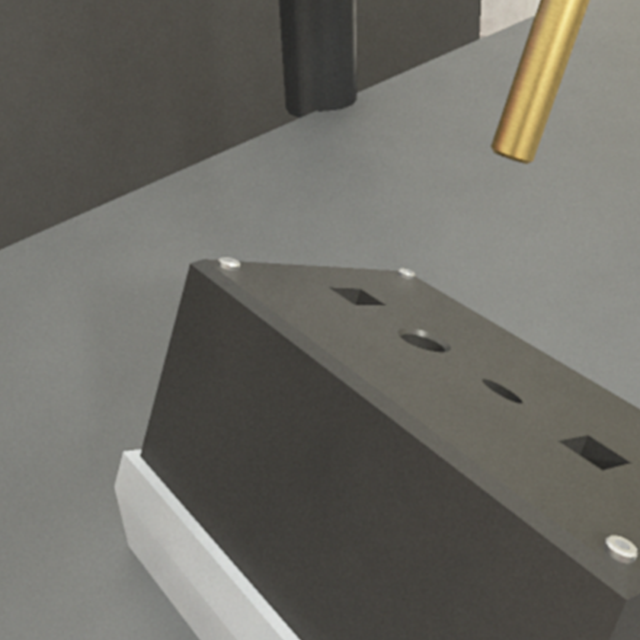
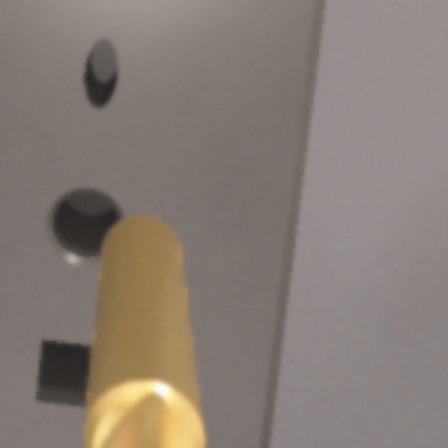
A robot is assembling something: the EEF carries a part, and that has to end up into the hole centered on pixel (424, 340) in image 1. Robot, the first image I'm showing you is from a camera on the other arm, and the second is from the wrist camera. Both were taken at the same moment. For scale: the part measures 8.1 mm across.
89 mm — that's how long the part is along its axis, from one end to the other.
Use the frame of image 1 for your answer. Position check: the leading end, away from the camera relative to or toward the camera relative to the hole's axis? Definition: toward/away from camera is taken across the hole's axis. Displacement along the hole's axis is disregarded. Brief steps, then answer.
Image 1: leading end at (510, 158), hole at (424, 340)
Image 2: leading end at (141, 251), hole at (85, 226)
Let g be the gap along the axis, d the offset away from image 1's camera, and s the offset to the right in image 1
s ≈ 4.4 mm
In image 1 it looks 35.7 mm out along the axis: 0.95 g + 0.31 d = 35.7
In image 2 it looks 6.0 mm across the axis (right is positive): -0.74 d - 0.67 s = 6.0
Solving: g = 41.5 mm, d = -12.1 mm
Answer: toward
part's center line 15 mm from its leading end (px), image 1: (538, 76)
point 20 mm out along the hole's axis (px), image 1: (454, 249)
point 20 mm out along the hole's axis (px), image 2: (78, 275)
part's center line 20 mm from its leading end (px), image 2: (142, 327)
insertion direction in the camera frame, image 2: [0.07, -0.12, 0.99]
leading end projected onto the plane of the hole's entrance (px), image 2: (140, 156)
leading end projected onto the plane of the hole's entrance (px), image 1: (438, 366)
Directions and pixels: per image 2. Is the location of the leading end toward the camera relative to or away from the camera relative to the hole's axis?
toward
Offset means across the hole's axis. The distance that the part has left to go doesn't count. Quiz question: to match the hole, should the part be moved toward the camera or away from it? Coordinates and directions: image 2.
Away from it
